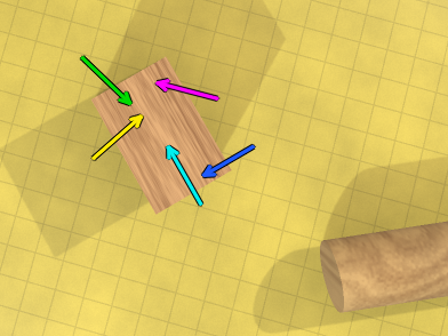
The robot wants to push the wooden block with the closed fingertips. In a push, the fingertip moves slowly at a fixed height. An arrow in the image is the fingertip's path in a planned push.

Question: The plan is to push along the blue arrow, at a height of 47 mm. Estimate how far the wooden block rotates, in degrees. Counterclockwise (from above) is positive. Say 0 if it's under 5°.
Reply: -21
